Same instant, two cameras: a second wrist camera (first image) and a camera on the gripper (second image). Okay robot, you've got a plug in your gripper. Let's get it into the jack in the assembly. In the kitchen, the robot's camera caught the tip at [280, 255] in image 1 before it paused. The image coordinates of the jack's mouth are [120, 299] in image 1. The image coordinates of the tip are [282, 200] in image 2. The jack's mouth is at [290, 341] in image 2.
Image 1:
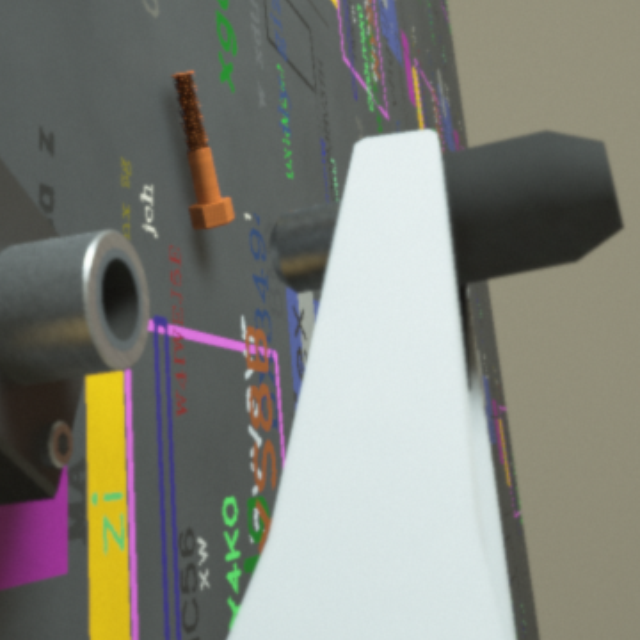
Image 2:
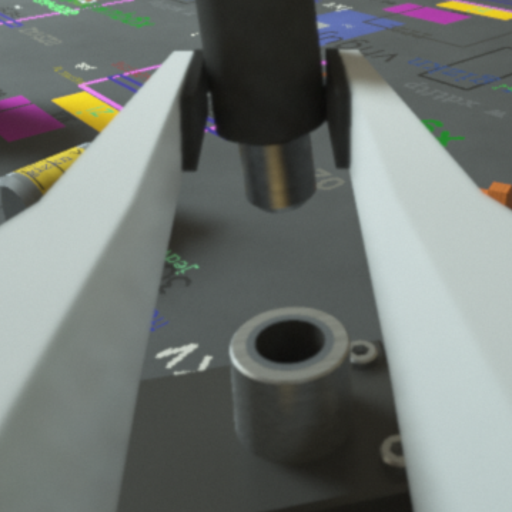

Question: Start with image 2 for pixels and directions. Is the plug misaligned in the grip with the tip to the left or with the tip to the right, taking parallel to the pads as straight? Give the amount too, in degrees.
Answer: 7° right
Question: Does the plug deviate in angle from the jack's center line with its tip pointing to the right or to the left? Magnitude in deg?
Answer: 4° right
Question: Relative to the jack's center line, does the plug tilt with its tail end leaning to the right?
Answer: no
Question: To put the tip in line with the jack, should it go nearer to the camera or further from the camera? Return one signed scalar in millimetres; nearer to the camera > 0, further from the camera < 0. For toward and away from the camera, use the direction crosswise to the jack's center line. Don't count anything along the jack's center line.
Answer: 4
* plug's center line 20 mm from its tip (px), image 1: [416, 226]
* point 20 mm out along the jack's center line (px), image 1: [254, 278]
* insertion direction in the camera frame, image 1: [-0.97, 0.17, 0.16]
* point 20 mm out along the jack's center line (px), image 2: [284, 231]
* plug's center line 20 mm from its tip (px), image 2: [267, 85]
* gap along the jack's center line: 23 mm
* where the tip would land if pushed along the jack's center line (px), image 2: [289, 327]
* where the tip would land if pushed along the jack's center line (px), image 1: [126, 279]
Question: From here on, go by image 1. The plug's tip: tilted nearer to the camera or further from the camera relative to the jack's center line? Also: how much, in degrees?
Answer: 3° further
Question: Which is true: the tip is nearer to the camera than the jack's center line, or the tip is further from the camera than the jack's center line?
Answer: further
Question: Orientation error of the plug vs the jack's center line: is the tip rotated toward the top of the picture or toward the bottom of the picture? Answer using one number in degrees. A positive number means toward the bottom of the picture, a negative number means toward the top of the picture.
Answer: 3
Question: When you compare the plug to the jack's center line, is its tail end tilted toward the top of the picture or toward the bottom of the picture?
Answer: up
